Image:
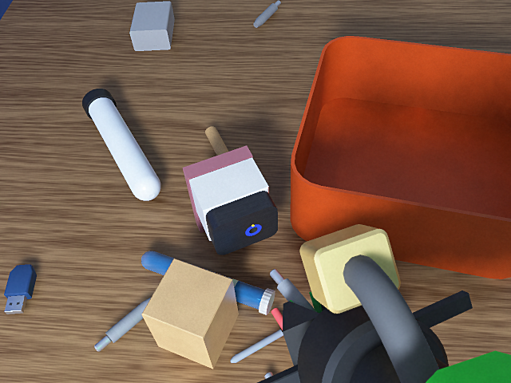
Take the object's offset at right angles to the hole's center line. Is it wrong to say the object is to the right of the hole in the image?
Yes

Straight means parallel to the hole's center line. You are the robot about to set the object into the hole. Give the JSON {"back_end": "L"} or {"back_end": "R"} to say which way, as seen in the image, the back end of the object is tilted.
{"back_end": "R"}

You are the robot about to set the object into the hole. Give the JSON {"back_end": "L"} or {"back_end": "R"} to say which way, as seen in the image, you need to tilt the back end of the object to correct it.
{"back_end": "L"}

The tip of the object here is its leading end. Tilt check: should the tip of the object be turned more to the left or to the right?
right
